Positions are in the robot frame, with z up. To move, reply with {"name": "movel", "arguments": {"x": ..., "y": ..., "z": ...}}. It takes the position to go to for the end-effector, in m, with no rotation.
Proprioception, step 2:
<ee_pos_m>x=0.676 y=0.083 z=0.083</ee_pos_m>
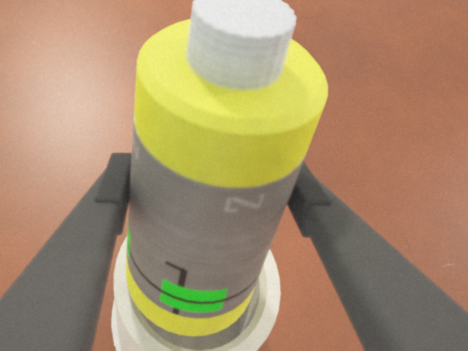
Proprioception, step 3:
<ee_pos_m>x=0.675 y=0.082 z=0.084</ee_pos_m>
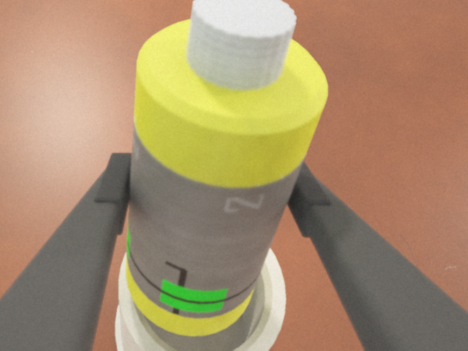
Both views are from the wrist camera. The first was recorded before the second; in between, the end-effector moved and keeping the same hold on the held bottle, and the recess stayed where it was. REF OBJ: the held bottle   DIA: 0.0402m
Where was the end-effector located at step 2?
x=0.676 y=0.083 z=0.083
